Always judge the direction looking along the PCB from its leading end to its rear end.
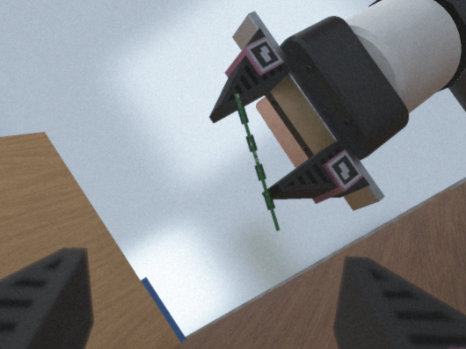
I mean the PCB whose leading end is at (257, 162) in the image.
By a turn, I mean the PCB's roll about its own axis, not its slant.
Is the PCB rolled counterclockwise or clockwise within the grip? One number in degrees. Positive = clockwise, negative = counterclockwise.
18
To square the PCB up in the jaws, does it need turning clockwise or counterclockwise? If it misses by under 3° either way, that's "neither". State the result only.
Counterclockwise
